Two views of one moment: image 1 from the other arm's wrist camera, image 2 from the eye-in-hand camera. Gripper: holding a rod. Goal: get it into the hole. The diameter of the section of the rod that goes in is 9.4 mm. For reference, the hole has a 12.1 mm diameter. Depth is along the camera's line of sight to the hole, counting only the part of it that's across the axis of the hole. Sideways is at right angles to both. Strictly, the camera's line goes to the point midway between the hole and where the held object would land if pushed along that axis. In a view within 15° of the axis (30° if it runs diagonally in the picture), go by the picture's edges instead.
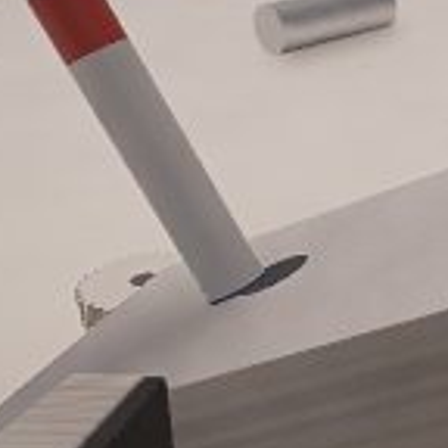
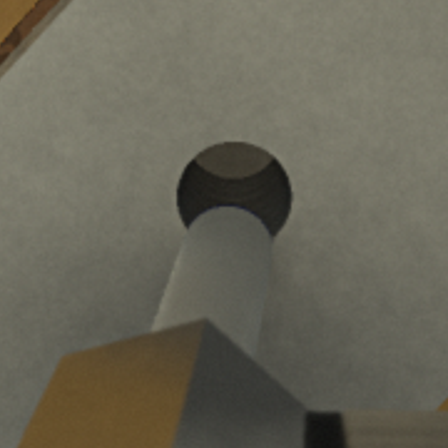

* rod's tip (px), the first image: (238, 289)
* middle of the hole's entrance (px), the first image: (272, 274)
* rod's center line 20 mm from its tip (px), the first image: (168, 170)
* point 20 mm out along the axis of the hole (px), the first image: (205, 157)
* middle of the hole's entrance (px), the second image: (234, 197)
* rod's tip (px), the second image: (228, 247)
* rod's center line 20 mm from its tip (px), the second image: (211, 311)
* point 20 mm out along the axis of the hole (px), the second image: (234, 255)
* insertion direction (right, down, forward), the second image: [0.01, -0.32, 0.95]
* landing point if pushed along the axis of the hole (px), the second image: (228, 246)
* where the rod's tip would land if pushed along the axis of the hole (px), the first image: (240, 291)

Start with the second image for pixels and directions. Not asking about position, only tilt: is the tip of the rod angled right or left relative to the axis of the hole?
right

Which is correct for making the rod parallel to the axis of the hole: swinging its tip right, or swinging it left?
left

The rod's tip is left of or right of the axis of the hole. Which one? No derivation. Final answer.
left

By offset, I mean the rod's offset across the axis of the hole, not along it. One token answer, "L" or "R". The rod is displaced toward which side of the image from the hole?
L

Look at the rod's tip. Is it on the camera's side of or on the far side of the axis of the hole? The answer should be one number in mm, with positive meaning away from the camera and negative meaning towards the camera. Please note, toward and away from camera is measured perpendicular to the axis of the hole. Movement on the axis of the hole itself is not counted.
5.3

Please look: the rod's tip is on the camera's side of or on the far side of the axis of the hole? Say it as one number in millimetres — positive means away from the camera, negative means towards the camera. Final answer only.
5.3
